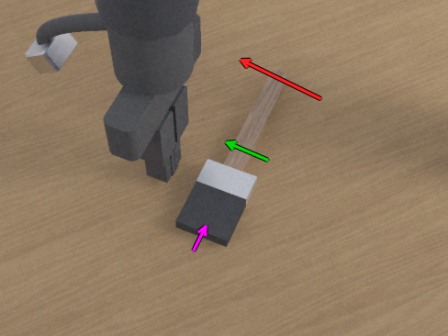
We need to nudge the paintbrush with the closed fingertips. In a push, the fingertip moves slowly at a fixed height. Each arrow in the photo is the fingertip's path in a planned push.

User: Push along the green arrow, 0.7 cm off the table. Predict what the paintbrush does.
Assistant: It slides, and turns counterclockwise by about 25° (seen from above).
